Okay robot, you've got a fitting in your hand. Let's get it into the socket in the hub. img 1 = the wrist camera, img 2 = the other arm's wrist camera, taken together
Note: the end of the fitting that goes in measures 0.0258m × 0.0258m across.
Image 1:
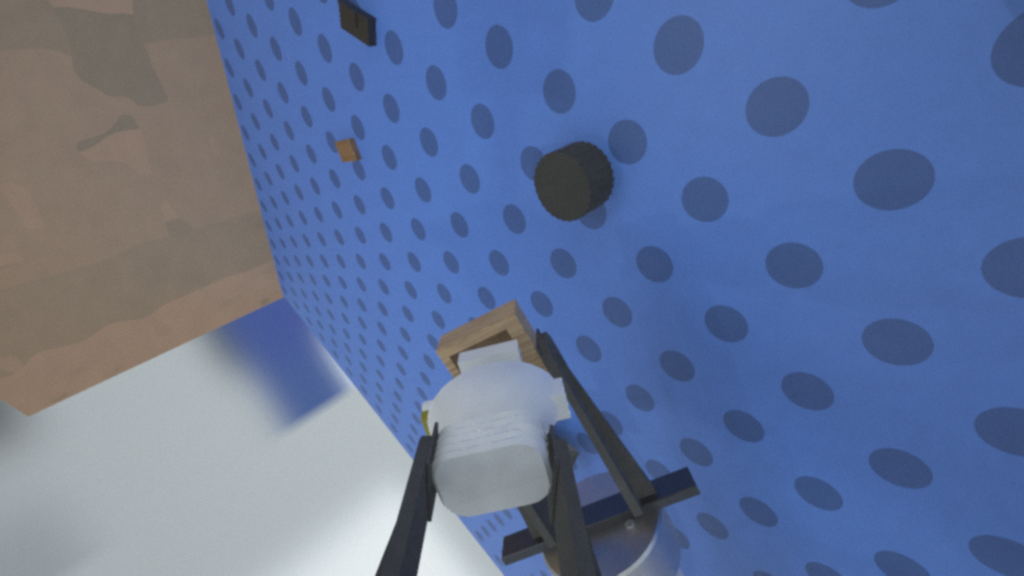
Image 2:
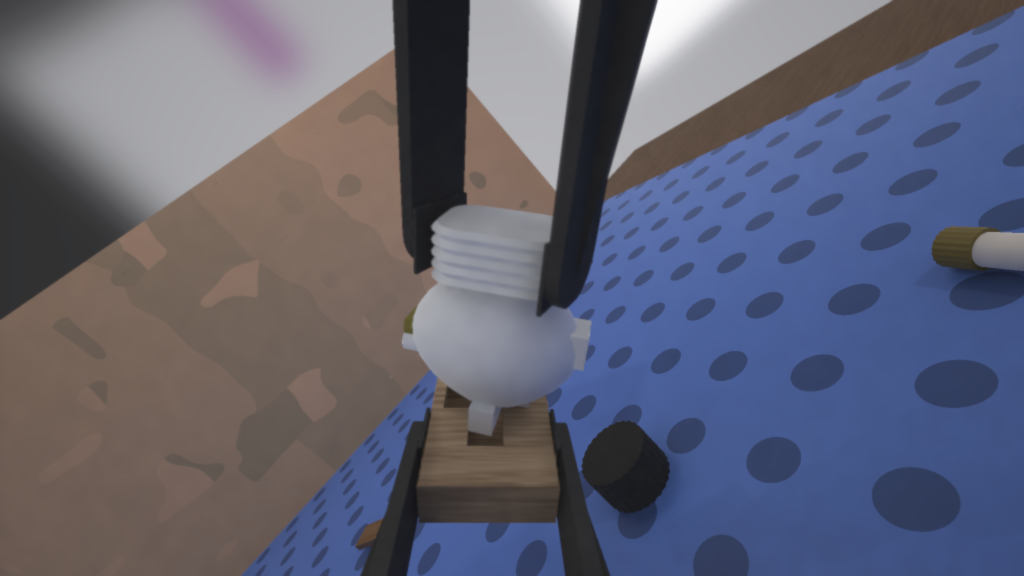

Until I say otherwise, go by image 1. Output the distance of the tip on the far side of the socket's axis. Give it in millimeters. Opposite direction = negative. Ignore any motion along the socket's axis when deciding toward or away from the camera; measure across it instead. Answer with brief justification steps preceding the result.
Image 1: tip at [495, 369], socket at [493, 368]
Image 2: tip at [490, 407], socket at [486, 412]
Let g be the gap along the axis, d the offset away from image 1's camera, and s the offset to the right in image 1
s ≈ 1.1 mm
In image 1 it looks 0.5 mm out along the axis: 0.53 g + 0.85 d = 0.5
In image 2 it looks 1.6 mm out along the axis: 0.74 g - 0.55 d - 0.39 s = 1.6
Solving: g = 2.2 mm, d = -0.8 mm
Answer: -0.8

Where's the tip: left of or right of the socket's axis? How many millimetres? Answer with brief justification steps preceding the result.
Tip at [495, 369], socket at [493, 368]
Gap along the axis ≈ 2.1 mm
Pushed straight in, it lands at [496, 367]
Its miss has a component of 2.4 px right
Scale that way ≈ 2.22 px/mm
Offset = 2.4 / 2.22 = 1.1 mm
Answer: 1.1 mm right

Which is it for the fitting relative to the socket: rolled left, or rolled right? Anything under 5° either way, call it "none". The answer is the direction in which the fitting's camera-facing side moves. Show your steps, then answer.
Across its tip, its midline runs from [469, 375] to [522, 363]
Matched to the socket, that would run from [472, 381] to [519, 357]
So it's rolled about 14° right
Answer: Right

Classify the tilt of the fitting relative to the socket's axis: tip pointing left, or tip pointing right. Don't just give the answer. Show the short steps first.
Tip at [495, 369]
50 mm back along its center line: [493, 447]
If it were straight, that would be at [488, 449]
The difference has a component of 5.0 px right
At about 2.94 px/mm, that's 5.0 / 2.94 = 1.7 mm
Its rear end leans asin(1.7 / 50) = 2° that way, so its tip points left
Answer: Left
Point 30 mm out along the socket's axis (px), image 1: [489, 410]
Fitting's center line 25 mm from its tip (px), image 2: [494, 345]
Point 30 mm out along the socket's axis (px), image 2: [487, 337]
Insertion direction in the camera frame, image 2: [-0.04, 0.89, 0.45]
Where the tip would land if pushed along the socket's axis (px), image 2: [490, 412]
